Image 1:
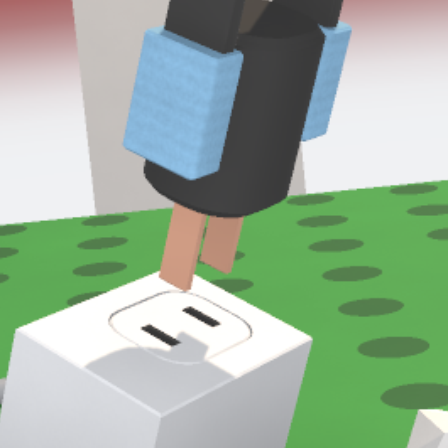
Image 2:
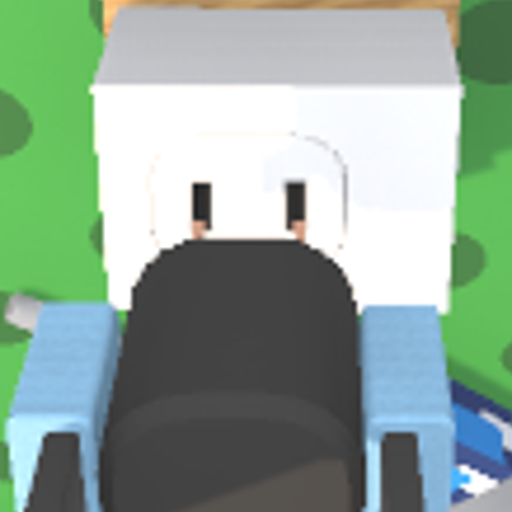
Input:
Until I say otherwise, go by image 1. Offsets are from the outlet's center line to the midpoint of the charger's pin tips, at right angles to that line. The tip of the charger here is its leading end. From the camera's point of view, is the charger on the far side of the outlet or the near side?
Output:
The near side

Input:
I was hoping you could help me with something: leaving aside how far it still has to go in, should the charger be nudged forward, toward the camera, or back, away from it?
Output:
back

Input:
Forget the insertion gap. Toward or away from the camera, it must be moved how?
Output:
Away from the camera
